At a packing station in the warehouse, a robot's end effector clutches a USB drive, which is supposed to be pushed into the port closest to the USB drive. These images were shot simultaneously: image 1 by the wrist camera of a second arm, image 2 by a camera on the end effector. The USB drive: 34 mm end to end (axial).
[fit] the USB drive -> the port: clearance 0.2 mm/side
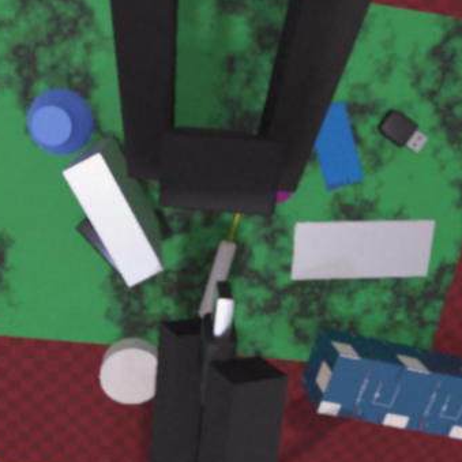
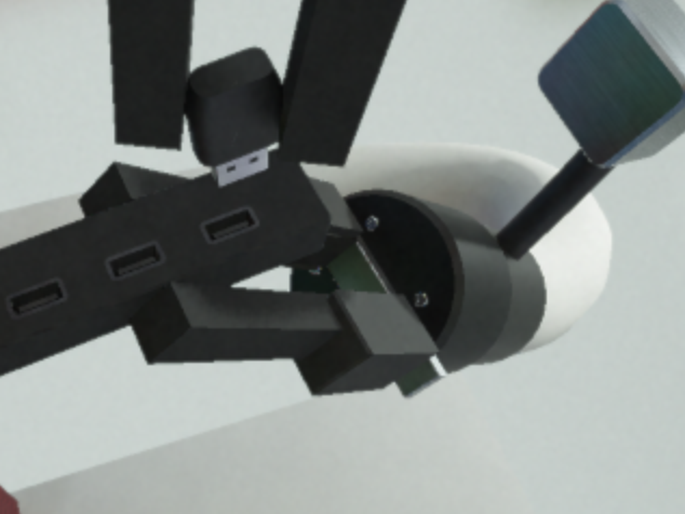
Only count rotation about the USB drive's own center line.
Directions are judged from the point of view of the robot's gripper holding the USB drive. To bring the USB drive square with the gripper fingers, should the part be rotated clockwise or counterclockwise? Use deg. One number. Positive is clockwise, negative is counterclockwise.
+26
